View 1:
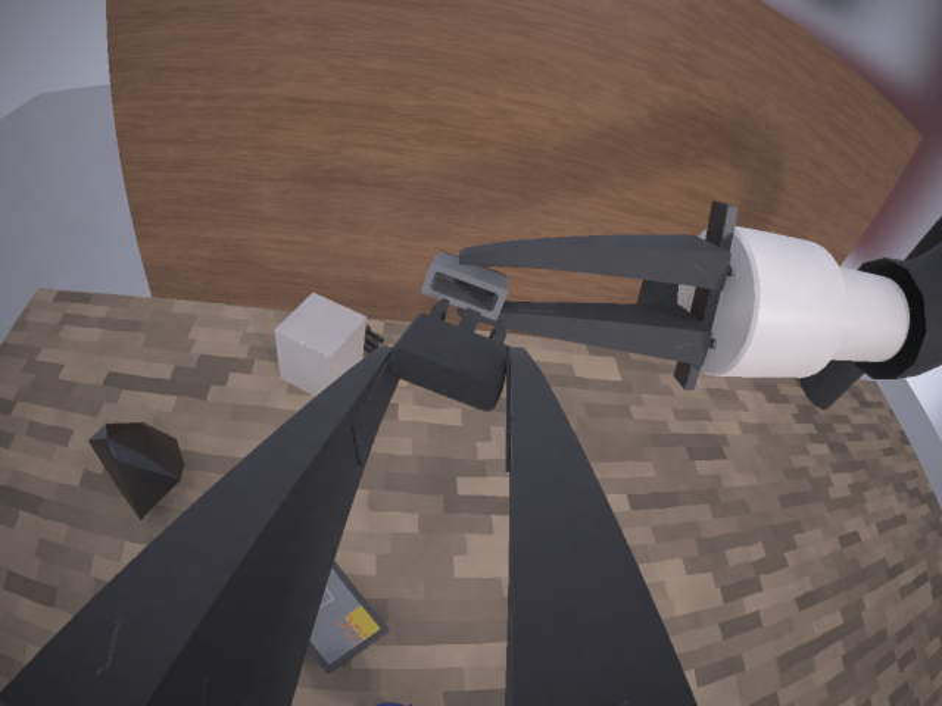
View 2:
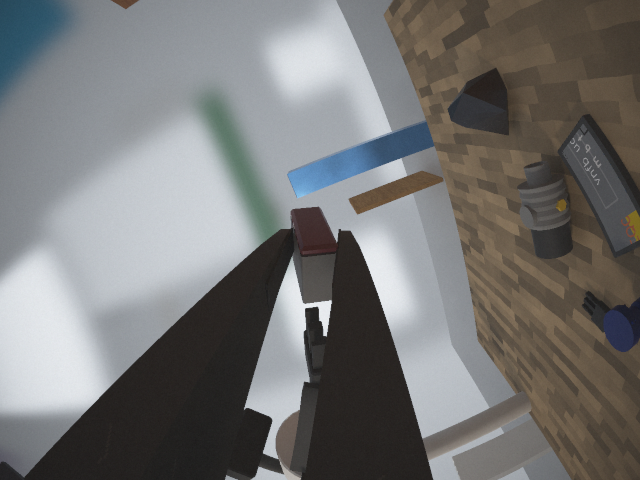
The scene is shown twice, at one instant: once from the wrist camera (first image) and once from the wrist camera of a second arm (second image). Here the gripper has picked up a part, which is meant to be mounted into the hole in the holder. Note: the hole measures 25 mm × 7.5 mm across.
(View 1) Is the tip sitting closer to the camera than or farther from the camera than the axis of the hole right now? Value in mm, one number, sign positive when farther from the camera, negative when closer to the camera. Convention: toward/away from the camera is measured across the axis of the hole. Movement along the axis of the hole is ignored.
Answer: 0.6
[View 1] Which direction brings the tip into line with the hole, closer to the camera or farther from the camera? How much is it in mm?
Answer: 0.6 mm closer
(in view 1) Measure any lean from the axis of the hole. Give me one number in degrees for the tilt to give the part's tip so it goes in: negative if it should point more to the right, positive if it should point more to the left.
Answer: +4.9°
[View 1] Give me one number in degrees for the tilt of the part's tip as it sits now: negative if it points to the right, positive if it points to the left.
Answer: -4.9°
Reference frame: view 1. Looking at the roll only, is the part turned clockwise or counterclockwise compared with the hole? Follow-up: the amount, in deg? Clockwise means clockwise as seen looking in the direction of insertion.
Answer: 1.2 degrees counterclockwise
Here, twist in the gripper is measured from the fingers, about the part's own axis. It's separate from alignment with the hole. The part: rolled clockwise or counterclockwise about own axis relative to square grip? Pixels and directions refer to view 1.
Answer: Clockwise
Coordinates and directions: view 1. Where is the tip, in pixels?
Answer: (471, 318)
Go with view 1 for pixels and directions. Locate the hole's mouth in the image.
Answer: (464, 291)
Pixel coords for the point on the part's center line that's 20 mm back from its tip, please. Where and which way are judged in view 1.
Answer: (460, 342)
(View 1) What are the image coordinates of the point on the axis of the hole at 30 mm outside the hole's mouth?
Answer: (456, 320)
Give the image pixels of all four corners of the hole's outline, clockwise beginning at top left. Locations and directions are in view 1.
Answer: (435, 270), (499, 294), (492, 312), (428, 289)
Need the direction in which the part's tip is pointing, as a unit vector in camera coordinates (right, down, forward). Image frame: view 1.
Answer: [0.16, -0.41, 0.90]
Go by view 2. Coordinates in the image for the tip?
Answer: (315, 325)
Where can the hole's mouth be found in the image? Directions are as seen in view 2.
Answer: (312, 276)
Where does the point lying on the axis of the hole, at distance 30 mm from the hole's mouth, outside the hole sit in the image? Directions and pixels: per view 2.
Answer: (313, 327)
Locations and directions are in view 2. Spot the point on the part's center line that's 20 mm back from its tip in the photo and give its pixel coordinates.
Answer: (316, 350)
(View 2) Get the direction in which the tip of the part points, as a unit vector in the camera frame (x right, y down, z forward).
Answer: [-0.01, -0.80, -0.60]
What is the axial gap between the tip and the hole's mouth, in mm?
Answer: 23.7
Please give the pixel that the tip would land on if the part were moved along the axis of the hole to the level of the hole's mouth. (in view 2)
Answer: (314, 283)
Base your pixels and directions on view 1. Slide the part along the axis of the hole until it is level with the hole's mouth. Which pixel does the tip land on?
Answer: (475, 296)
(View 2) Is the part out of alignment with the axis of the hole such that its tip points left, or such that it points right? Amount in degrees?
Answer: 0.8 degrees left
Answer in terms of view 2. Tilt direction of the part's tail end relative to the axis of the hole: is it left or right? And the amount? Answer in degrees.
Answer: 0.8 degrees right
